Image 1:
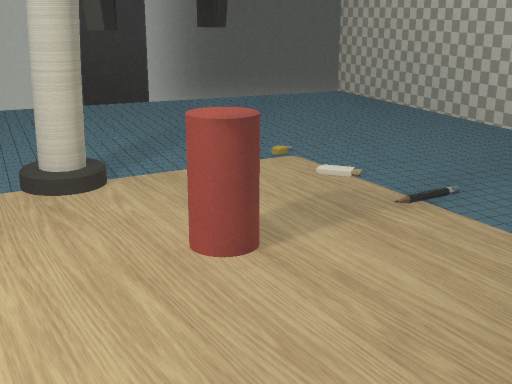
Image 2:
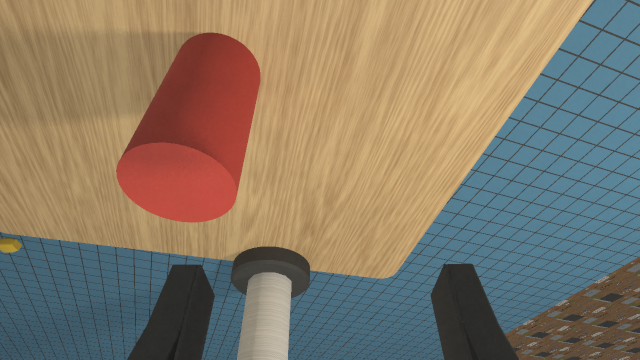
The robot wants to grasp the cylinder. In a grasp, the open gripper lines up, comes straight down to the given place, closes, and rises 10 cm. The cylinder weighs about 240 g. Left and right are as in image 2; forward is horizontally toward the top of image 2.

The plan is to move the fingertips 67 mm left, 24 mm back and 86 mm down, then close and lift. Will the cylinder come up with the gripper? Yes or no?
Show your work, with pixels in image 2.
Open fingertips: [124, 156] and [264, 155]
Their height above the table: 86 mm
Way in: clear.
The fingers overlap it by 22 mm from their tips.
Width at the pads: 56 mm
Once gripped, the pads press on it head-on.
Weight: about 240 g
Center of mass: [202, 120], 1 mm horizontally from the middle of where it's gripped
The pads can hold that.
Answer: Yes

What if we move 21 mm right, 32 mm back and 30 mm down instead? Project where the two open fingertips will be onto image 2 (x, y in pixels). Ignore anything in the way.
[286, 256] and [454, 255]

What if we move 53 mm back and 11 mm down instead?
[238, 317] and [404, 317]

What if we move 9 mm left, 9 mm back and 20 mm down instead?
[202, 245] and [397, 244]

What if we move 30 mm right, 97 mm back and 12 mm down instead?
[309, 353] and [448, 353]

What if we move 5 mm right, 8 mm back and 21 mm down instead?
[237, 240] and [431, 240]
